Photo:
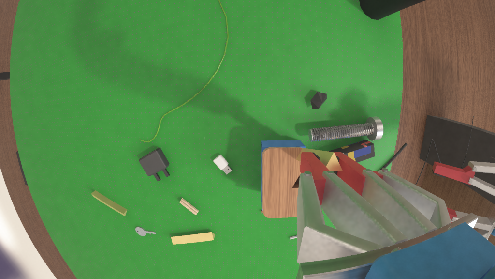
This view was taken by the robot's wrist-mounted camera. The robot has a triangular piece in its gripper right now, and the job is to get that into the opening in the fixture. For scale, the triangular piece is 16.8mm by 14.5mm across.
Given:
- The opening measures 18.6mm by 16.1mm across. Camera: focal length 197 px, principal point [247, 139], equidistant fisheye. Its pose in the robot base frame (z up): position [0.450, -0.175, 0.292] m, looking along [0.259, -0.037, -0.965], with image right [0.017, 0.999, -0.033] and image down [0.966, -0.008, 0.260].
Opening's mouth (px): [299, 183]
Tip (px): [302, 155]
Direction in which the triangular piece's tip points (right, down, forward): [0.01, 0.01, 1.00]
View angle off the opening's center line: 18 deg
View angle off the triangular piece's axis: 16 deg
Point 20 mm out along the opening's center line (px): [302, 187]
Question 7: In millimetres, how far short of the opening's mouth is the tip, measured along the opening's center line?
Unclear at this size: roughly 0 to 23 mm. A closer look would settle it.
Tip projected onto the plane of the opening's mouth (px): [302, 155]
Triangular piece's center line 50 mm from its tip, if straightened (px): [314, 159]
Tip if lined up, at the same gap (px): [299, 184]
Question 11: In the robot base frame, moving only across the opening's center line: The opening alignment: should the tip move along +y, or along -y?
-y
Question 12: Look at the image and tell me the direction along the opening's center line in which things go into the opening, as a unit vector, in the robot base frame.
[0.26, 0.00, -0.97]
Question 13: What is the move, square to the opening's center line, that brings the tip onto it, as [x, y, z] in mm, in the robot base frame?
[34.3, -3.3, 9.2]
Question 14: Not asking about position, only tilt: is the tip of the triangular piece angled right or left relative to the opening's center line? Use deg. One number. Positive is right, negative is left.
-1
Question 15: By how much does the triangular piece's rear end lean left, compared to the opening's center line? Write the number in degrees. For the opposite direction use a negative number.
-1
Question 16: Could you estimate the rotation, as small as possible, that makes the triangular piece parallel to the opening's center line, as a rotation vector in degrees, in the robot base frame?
[1, 0, 0]
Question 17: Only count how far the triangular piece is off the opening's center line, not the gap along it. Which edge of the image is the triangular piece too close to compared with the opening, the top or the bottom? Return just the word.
top
